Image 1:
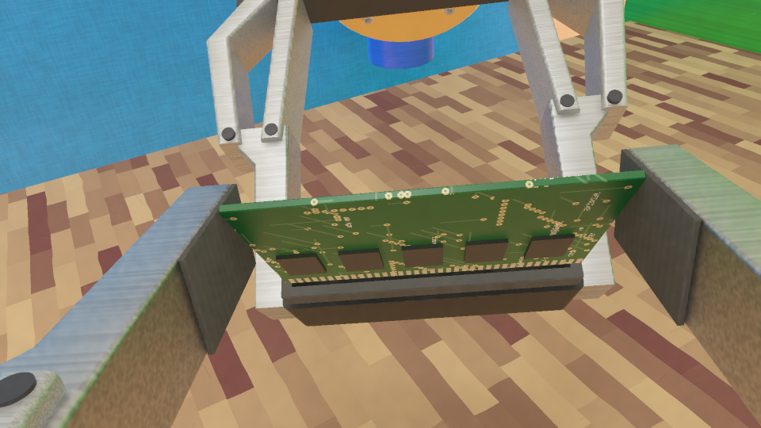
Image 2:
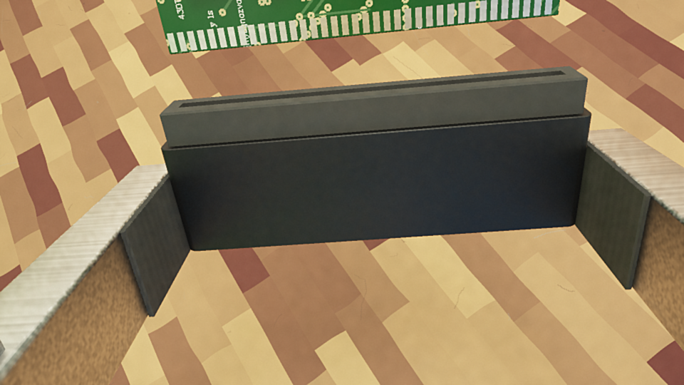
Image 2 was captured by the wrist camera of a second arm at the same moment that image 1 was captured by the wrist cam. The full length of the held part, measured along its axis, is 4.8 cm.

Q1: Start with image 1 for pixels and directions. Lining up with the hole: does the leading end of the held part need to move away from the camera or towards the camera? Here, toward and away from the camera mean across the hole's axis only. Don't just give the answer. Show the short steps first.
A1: Image 1: leading end at (430, 270), hole at (427, 272)
Image 2: leading end at (358, 34), hole at (367, 89)
Let g be the gap along the axis, d the offset away from image 1's camera, and s the offset to the right in image 1
s ≈ 0.8 mm
In image 1 it looks 0.4 mm out along the axis: 0.29 g + 0.96 d - 0.01 s = 0.4
In image 2 it looks 10.5 mm out along the axis: 0.96 g - 0.28 d = 10.5
Solving: g = 10.2 mm, d = -2.6 mm
Answer: away
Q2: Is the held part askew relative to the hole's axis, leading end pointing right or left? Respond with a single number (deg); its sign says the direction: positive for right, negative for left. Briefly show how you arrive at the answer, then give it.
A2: Leading end at (430, 270)
30 mm back along its center line: (428, 228)
If it were straight, that would be at (426, 228)
The difference has a component of 1.1 px right
At about 4.88 px/mm, that's 1.1 / 4.88 = 0.2 mm
Its rear end leans asin(0.2 / 30) = 0° that way
Answer: 0
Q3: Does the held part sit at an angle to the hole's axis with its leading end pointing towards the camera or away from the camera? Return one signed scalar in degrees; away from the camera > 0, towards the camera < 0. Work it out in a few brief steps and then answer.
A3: If it were straight, the held part would be seen about 17° from end-on
It's seen about 17° from end-on
Its rear end leans 17 - 17 = 0°
Answer: 0
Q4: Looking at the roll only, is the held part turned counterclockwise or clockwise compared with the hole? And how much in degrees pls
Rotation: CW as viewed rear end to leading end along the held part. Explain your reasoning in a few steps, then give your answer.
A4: Across its leading end, its midline runs from (292, 280) to (574, 260)
Matched to the hole, that would run from (292, 280) to (574, 260)
So it's rolled about 0°
Answer: 0°
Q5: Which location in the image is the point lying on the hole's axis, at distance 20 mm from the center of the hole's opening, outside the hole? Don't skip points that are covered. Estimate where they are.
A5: (425, 248)
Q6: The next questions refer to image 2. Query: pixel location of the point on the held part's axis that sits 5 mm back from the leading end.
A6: (356, 7)
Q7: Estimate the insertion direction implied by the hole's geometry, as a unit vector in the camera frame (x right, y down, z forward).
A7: [0.09, 0.88, 0.47]
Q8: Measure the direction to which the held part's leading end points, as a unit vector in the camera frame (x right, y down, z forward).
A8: [0.10, 0.88, 0.47]
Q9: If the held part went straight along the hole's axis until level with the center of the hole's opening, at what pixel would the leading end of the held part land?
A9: (362, 86)
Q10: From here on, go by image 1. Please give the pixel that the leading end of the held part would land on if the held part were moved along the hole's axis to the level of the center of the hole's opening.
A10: (431, 281)
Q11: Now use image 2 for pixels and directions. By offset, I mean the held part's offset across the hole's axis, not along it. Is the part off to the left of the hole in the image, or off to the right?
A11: It's off to the left.
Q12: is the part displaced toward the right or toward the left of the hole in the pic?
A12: toward the left
